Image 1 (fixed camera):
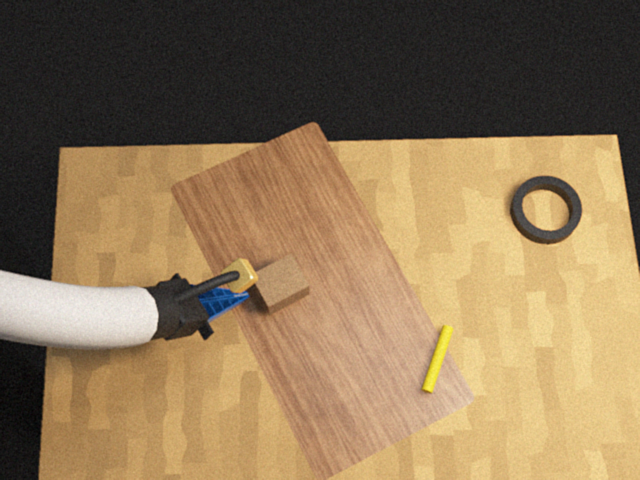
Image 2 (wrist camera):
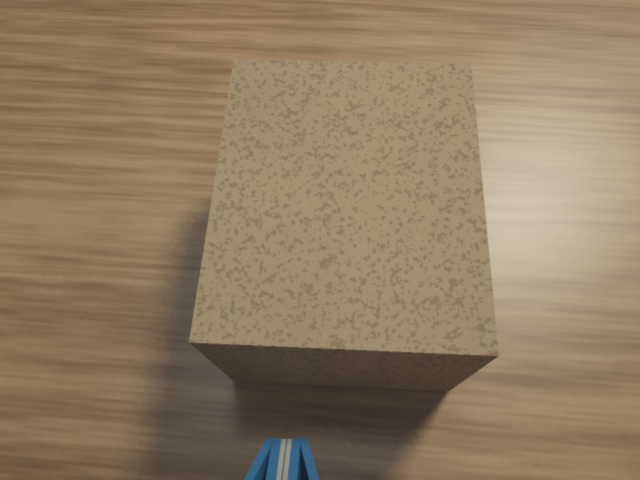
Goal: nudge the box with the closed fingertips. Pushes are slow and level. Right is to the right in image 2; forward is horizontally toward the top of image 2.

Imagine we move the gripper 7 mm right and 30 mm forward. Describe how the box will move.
It slides along with almost no turn.

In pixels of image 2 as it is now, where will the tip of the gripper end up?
(319, 333)

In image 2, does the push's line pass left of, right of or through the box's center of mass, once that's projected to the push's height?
Through it
